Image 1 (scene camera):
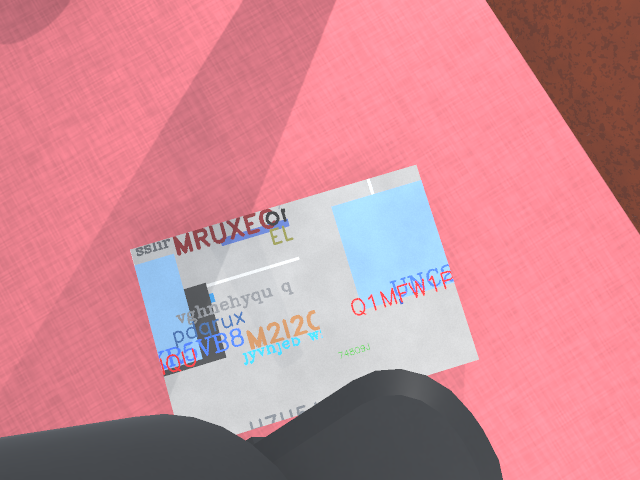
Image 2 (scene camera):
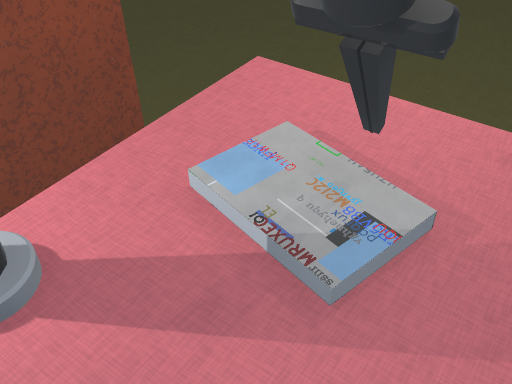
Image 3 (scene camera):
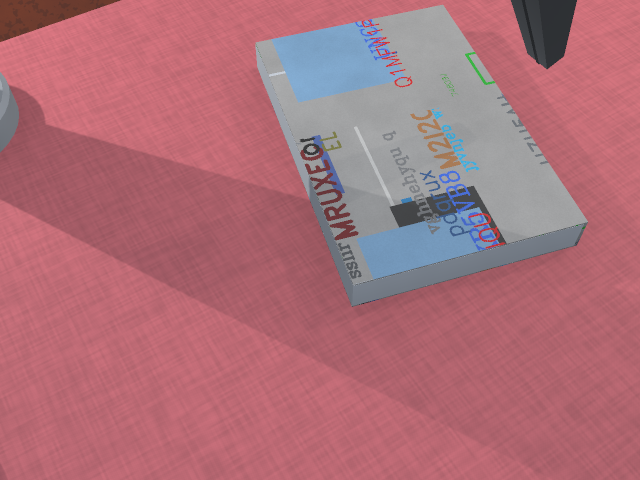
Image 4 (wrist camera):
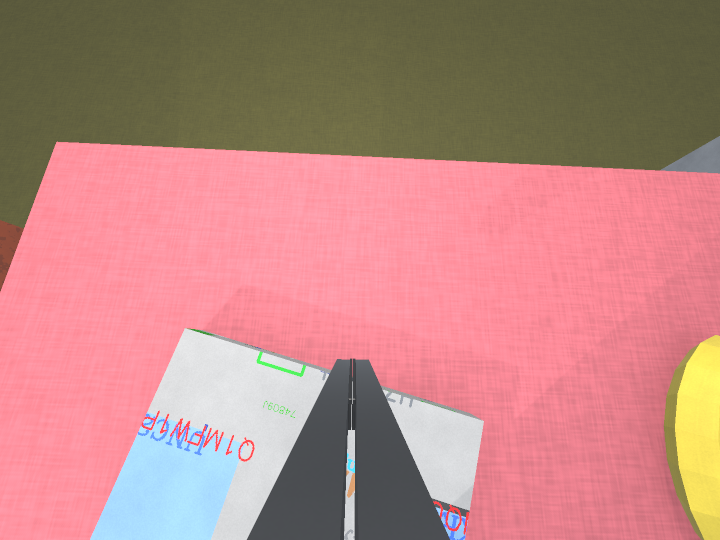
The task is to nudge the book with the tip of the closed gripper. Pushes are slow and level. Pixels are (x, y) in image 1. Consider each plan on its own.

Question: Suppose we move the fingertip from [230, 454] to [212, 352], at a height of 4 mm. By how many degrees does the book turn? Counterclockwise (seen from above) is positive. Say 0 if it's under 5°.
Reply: -26

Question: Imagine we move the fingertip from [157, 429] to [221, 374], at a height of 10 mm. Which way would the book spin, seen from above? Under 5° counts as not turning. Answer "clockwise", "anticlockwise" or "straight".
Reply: straight

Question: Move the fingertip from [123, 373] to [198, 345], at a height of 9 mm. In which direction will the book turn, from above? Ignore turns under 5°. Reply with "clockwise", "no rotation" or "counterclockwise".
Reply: no rotation

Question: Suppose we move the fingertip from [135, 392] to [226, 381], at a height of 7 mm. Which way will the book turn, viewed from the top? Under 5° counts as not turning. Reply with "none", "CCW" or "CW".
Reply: CCW

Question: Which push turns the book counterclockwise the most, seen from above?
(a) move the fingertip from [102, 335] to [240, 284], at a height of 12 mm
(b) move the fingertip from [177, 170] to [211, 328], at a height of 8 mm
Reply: (b)

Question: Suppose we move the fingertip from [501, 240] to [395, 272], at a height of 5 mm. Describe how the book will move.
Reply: It slides along with almost no turn.

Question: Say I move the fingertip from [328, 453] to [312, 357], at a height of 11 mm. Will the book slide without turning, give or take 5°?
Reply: Yes.

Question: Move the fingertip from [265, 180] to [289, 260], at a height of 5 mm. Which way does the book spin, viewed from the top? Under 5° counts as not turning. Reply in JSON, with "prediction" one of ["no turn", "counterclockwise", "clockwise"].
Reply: {"prediction": "no turn"}

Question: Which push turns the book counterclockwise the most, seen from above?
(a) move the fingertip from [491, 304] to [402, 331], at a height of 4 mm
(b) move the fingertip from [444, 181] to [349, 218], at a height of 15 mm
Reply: (b)

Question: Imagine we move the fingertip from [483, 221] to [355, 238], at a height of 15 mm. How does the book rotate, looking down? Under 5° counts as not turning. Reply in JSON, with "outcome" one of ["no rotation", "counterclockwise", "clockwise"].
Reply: {"outcome": "counterclockwise"}

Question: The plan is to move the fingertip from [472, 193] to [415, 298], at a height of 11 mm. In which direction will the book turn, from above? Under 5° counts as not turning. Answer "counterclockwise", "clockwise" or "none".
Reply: clockwise

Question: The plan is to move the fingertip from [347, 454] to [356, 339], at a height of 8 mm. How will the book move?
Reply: It slides, and turns counterclockwise by about 20° (seen from above).

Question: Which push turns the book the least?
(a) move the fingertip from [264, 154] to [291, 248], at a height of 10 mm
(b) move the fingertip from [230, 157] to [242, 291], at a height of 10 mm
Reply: (a)
